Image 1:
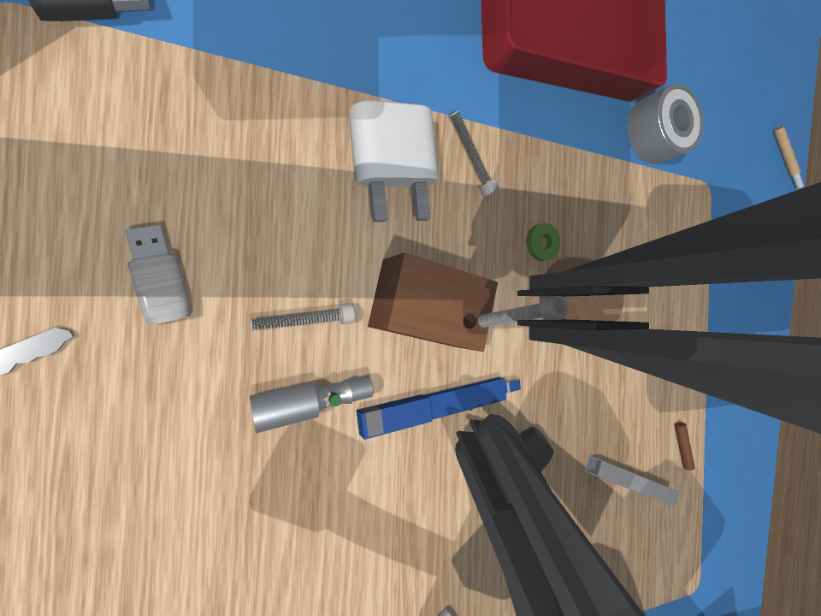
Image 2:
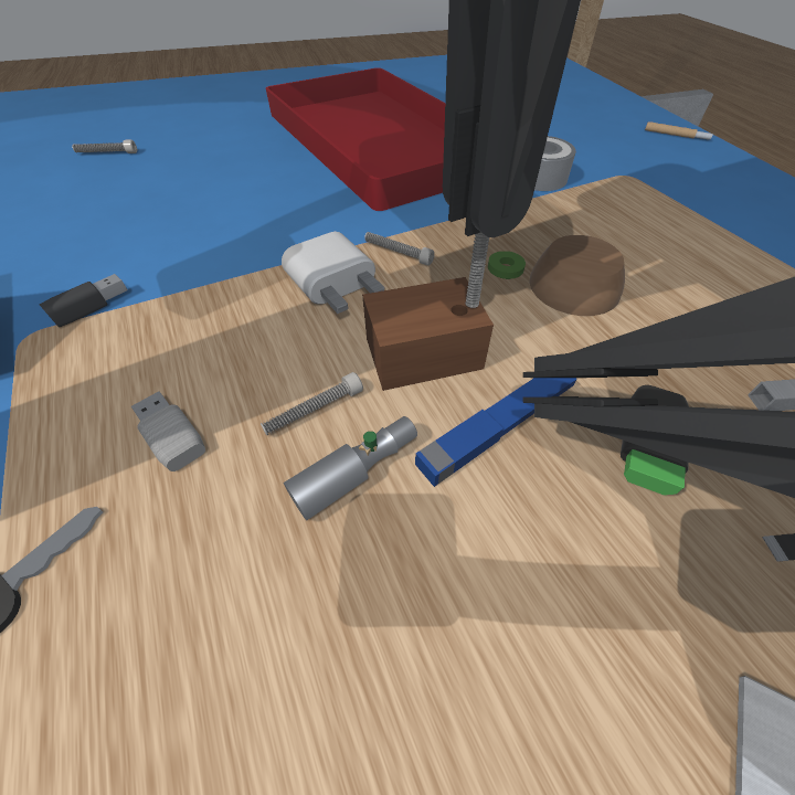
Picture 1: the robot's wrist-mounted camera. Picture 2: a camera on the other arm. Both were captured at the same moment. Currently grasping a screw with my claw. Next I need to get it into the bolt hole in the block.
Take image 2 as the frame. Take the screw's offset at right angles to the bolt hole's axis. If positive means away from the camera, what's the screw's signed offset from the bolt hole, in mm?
+3.9 mm
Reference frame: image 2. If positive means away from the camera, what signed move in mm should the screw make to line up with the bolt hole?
-3.9 mm
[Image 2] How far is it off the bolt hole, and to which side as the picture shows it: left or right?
5.1 mm to the right
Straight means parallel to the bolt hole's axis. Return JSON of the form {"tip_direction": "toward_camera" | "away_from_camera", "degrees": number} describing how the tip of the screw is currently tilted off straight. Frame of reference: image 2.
{"tip_direction": "toward_camera", "degrees": 10.8}
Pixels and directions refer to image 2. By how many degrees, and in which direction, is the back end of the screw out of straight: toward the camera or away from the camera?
10.8°, away from the camera
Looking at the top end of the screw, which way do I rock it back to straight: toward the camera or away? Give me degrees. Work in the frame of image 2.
Toward the camera, 10.8°
